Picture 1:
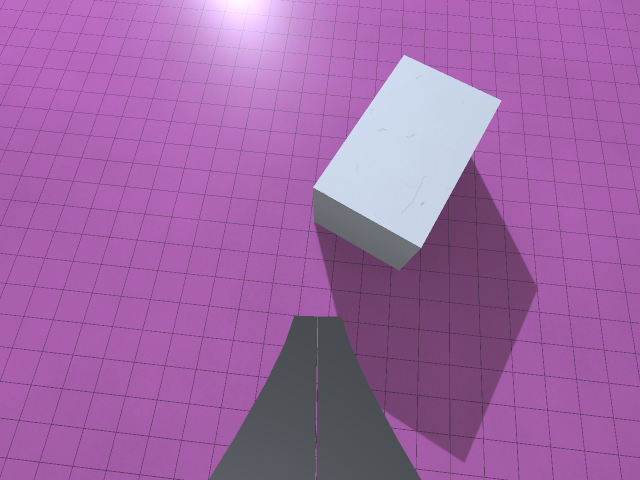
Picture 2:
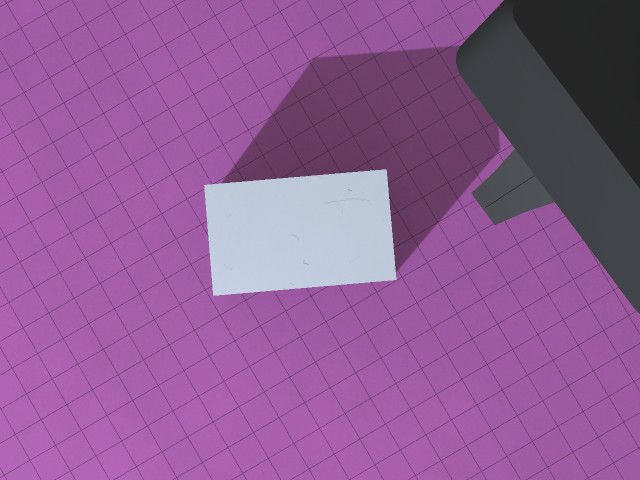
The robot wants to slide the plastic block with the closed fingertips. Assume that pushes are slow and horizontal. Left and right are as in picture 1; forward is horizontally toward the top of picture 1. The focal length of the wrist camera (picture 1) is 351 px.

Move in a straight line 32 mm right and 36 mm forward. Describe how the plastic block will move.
It slides, and turns counterclockwise by about 25° (seen from above).

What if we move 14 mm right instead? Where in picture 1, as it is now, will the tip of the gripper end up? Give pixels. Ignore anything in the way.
(369, 334)

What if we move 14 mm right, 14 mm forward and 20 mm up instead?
(381, 266)
